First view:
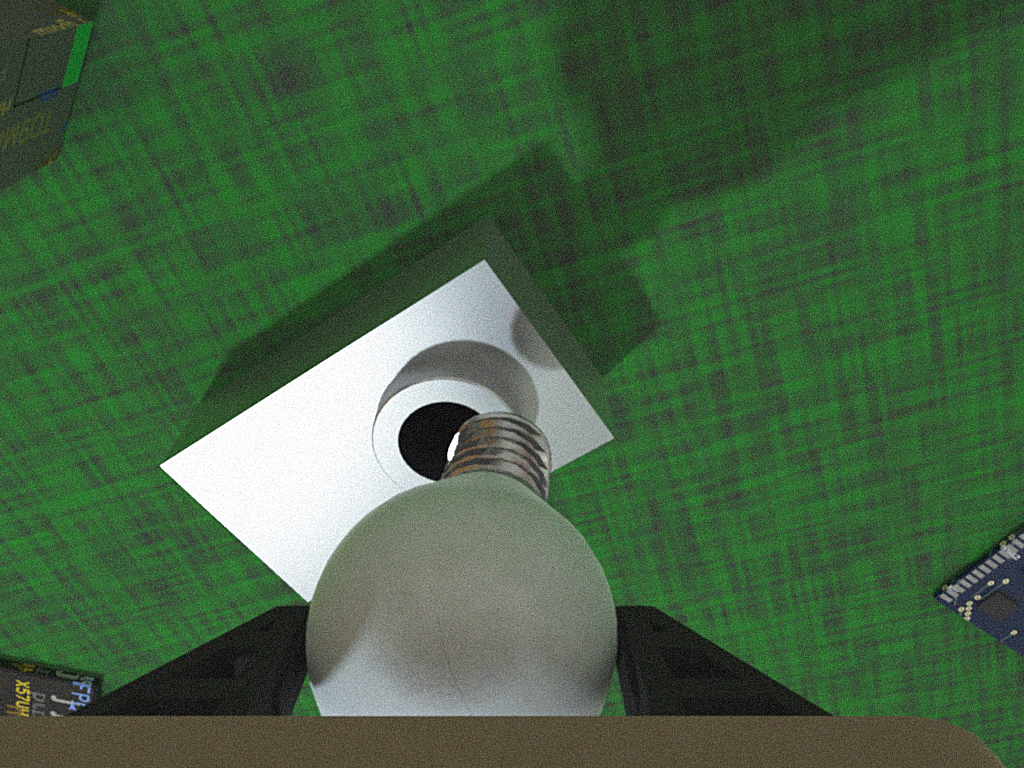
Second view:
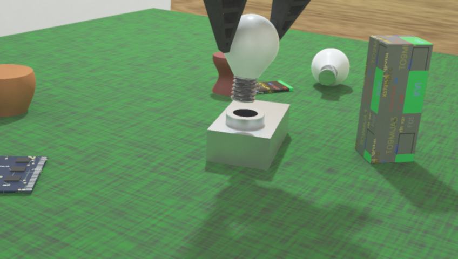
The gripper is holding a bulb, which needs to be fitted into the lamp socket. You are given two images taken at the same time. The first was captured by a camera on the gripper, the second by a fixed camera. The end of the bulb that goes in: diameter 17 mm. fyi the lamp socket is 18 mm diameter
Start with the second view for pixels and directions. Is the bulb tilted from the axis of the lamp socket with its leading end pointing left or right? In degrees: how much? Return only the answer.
left, 4 degrees

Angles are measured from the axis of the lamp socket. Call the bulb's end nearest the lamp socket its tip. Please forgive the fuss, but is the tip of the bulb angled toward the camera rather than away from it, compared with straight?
Yes

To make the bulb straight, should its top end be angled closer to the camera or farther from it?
It should be angled closer to the camera.

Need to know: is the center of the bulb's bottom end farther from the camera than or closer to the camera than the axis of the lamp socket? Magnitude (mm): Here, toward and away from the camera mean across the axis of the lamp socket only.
closer, 13 mm
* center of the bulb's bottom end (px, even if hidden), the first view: (502, 451)
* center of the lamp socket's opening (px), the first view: (446, 443)
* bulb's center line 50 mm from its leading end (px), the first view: (447, 706)
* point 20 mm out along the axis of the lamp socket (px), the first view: (438, 512)
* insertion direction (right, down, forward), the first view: [0.00, -0.50, 0.87]
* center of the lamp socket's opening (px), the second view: (245, 112)
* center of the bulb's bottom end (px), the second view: (242, 100)
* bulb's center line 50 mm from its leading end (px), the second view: (252, 26)
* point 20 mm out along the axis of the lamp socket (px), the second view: (247, 85)
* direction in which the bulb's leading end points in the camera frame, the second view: [-0.13, 0.95, 0.28]
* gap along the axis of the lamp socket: 13 mm
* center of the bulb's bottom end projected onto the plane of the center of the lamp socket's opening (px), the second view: (241, 118)
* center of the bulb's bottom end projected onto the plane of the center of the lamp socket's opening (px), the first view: (502, 408)

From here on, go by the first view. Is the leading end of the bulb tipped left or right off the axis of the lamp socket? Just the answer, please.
right

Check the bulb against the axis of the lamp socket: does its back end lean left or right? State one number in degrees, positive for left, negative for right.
6
